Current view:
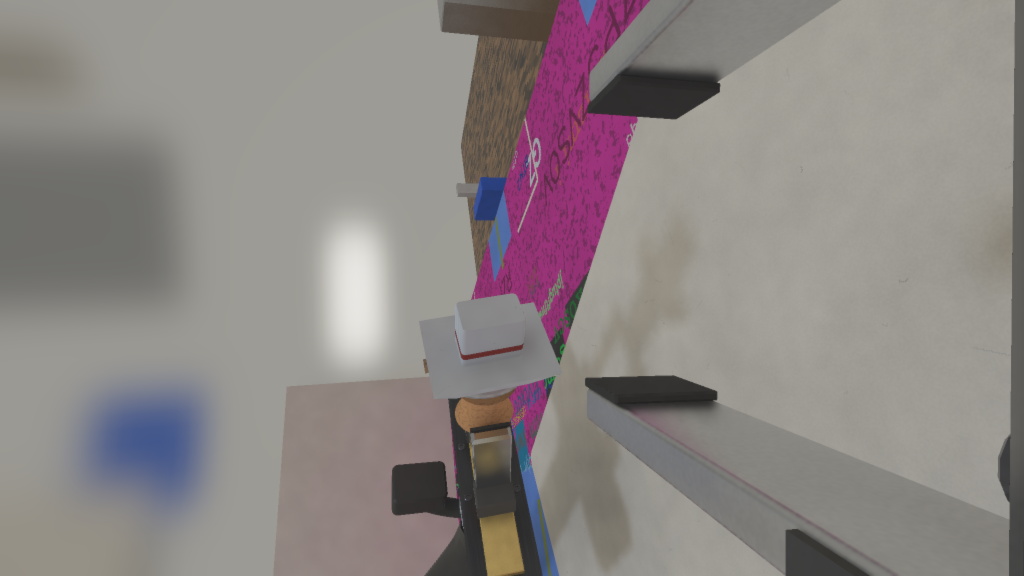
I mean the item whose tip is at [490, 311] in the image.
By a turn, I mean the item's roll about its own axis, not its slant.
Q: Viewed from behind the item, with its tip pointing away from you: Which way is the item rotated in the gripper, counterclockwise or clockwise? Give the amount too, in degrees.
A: Clockwise, 5°
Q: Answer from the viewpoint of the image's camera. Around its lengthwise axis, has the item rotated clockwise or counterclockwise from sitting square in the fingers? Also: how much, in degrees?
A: Counterclockwise, 5°
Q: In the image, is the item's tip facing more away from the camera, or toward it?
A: Toward
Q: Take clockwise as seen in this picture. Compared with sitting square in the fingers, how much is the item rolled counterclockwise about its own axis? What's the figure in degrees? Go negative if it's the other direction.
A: +5
